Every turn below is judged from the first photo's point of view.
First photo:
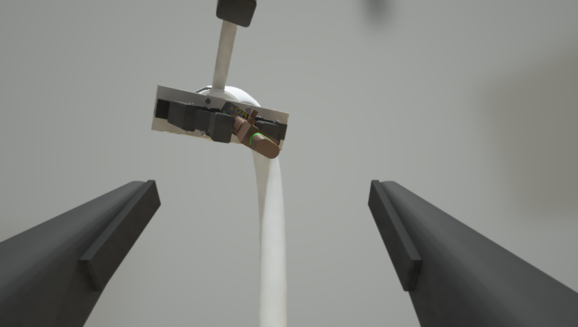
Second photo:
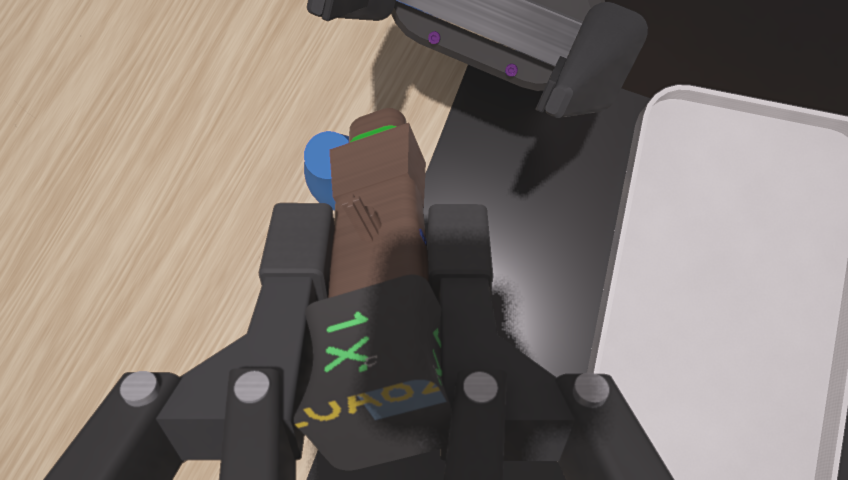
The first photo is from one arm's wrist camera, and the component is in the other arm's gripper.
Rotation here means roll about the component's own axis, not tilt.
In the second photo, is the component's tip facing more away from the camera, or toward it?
away
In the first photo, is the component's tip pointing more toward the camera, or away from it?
toward
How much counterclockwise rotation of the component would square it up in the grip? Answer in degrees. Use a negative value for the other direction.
20
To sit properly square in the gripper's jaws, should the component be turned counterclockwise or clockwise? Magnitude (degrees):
20 deg counterclockwise
